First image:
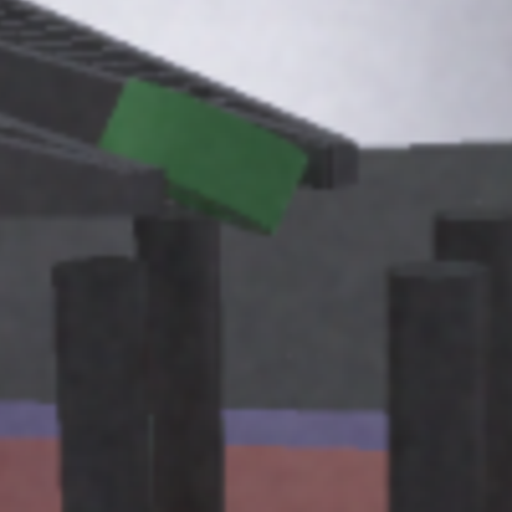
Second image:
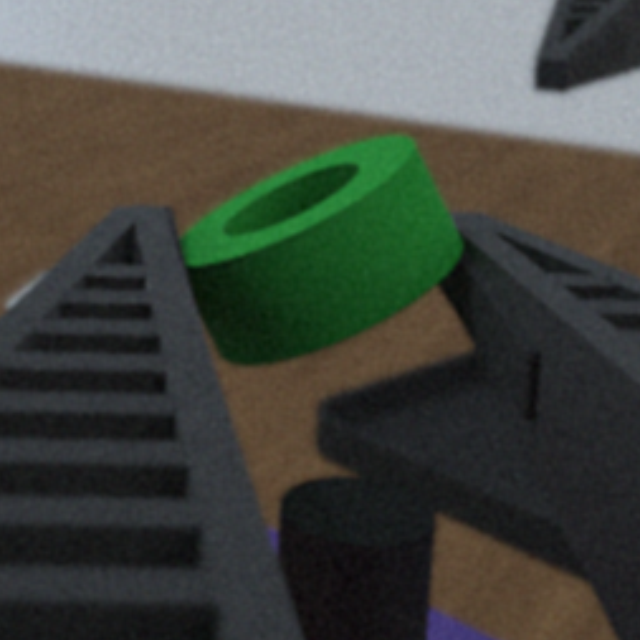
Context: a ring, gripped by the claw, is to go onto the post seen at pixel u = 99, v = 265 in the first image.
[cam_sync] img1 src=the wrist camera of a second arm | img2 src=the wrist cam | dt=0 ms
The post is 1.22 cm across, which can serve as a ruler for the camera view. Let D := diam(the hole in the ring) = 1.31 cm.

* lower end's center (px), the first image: (183, 197)
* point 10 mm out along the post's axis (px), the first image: (97, 186)
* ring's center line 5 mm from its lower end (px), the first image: (200, 159)
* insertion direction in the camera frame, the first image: [0.05, 0.97, 0.23]
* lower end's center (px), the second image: (340, 299)
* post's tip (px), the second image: (357, 509)
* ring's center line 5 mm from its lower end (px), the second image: (315, 249)
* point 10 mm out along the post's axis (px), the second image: (365, 389)
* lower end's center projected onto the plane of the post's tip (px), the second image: (333, 412)
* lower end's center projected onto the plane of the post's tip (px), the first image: (185, 285)
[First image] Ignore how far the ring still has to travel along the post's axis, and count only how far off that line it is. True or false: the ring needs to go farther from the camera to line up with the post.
True
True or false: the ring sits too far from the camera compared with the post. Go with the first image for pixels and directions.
False
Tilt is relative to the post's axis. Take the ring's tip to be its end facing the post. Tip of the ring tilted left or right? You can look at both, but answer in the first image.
Left
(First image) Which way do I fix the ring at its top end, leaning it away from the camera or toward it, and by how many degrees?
Toward the camera, 13.4°
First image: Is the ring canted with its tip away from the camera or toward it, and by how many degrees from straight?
Tip toward the camera, 13.4°
